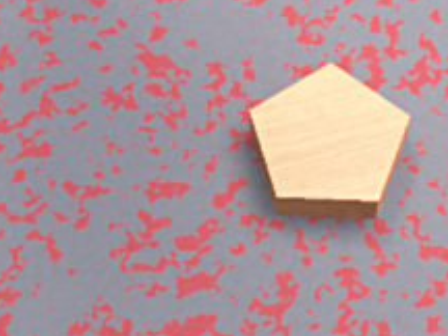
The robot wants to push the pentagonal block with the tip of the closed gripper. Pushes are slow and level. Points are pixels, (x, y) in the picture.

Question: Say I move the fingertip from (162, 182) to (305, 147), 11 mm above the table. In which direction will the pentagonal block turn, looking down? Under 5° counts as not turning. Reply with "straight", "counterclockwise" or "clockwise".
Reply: straight
